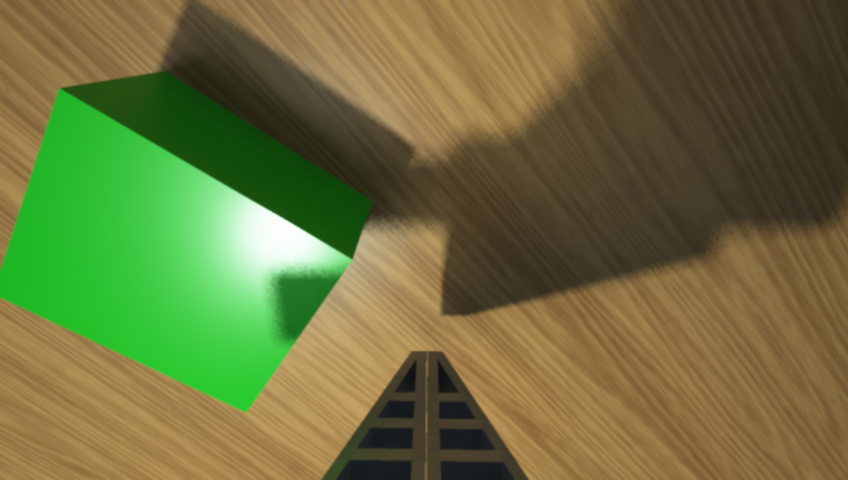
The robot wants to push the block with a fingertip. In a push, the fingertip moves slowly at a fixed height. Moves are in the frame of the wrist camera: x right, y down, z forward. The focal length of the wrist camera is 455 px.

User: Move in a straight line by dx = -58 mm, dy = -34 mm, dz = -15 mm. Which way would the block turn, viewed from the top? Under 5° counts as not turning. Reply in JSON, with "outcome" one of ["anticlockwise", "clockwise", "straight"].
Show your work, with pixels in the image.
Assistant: The push goes from (427, 368) to (218, 261).
In the image, it goes mostly left.
The center of mass is at (205, 241). Projected to the push's height, it's at (197, 249).
The push's line passes through the center of mass.
Pushing left, through the center of mass, slides it with almost no turn.
Answer: {"outcome": "straight"}

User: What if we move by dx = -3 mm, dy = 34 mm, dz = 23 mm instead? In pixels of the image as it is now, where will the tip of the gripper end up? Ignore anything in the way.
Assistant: (417, 443)

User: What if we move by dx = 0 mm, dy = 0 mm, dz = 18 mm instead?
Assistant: (426, 354)

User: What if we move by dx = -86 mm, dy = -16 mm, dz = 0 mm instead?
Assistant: (150, 317)

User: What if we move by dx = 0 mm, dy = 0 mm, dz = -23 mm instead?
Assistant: (427, 392)
